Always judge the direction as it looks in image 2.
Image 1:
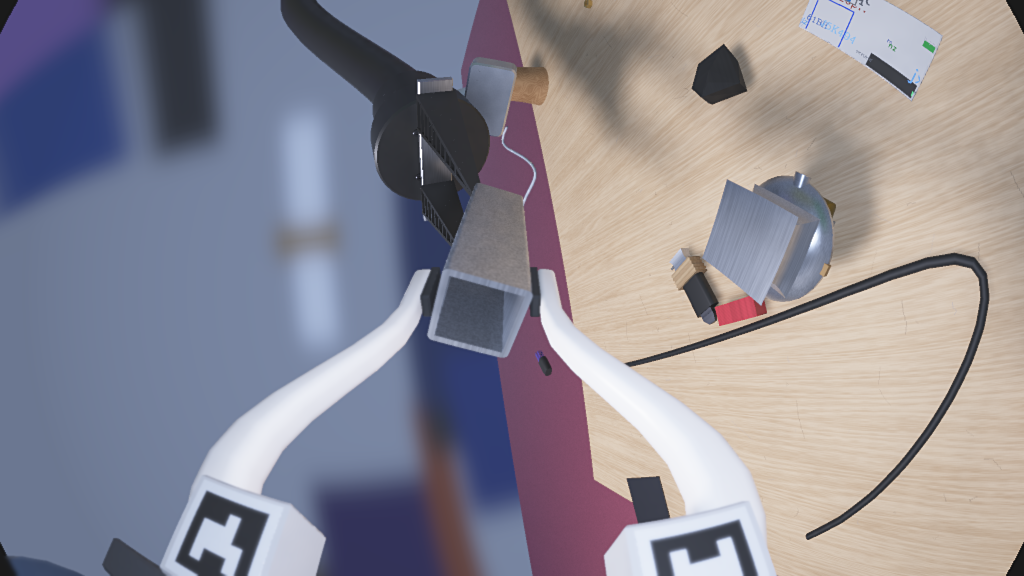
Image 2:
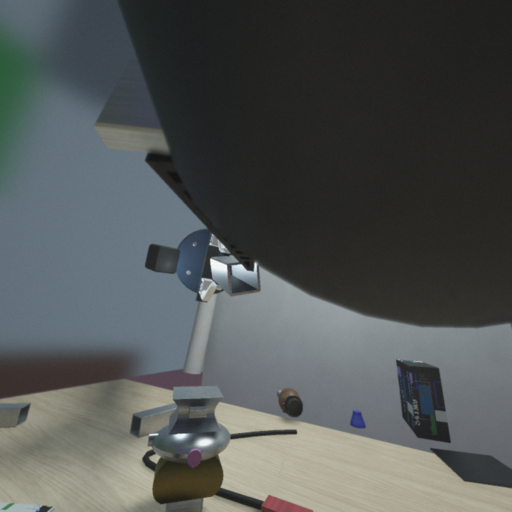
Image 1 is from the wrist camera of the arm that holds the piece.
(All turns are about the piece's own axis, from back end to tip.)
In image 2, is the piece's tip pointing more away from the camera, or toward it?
toward
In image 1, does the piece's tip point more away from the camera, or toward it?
away
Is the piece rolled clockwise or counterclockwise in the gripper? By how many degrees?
counterclockwise, 17.9°
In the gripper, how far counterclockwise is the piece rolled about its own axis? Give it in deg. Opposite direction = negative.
17.9
